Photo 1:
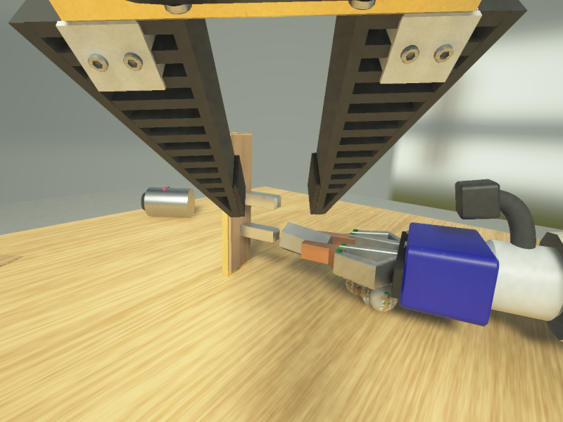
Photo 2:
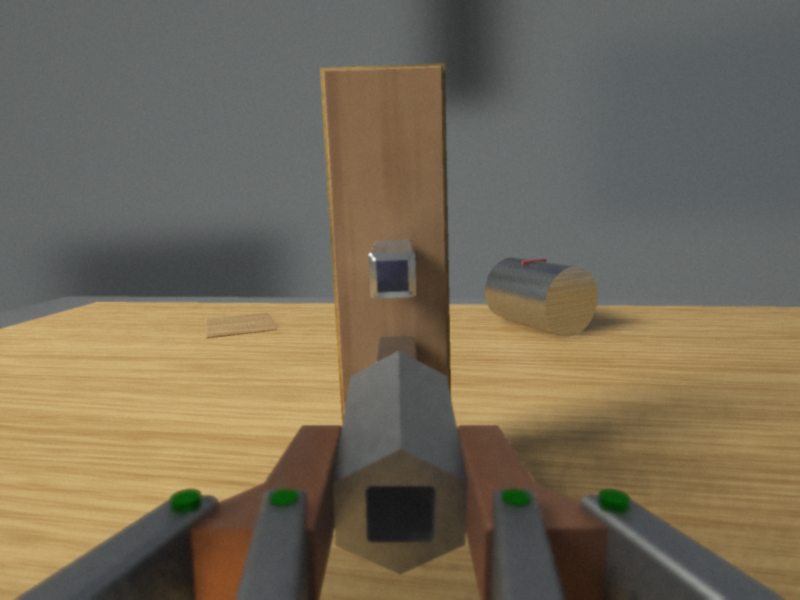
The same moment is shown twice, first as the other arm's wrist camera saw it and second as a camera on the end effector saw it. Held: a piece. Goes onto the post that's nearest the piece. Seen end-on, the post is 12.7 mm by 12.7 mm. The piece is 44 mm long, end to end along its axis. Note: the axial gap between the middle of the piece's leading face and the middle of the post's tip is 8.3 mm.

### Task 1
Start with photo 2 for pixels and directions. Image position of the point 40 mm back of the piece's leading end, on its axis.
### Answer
[400, 500]
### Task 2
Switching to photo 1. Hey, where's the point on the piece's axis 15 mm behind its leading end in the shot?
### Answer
[299, 240]
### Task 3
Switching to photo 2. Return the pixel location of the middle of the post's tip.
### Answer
[397, 395]
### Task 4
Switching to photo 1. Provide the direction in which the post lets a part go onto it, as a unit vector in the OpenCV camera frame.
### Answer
[-0.90, -0.15, 0.40]
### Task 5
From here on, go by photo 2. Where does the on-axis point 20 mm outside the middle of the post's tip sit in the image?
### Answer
[397, 425]
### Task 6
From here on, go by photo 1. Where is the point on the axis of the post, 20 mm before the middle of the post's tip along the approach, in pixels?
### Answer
[296, 239]
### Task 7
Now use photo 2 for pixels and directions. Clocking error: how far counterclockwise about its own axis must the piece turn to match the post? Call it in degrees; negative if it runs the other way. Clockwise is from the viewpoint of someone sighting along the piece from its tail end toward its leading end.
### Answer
2
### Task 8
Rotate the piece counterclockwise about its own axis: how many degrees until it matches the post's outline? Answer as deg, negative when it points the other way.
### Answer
2
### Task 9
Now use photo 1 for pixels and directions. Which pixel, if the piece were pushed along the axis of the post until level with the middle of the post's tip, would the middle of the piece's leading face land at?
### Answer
[277, 233]
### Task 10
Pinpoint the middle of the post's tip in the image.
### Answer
[277, 235]
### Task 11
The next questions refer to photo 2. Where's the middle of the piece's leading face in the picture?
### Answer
[398, 400]
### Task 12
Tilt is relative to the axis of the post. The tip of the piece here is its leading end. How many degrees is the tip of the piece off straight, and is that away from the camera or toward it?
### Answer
7°, toward the camera
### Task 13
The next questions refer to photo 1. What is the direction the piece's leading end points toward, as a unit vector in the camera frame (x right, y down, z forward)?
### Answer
[-0.89, -0.27, 0.36]
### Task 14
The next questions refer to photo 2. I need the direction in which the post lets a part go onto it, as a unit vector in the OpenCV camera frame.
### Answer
[0.00, -0.20, 0.98]
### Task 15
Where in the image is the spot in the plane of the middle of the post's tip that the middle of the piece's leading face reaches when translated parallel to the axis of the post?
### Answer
[398, 388]
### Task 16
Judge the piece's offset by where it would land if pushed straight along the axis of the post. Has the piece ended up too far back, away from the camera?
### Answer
No
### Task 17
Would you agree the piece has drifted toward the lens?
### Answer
Yes
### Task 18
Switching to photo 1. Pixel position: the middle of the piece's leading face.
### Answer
[285, 235]
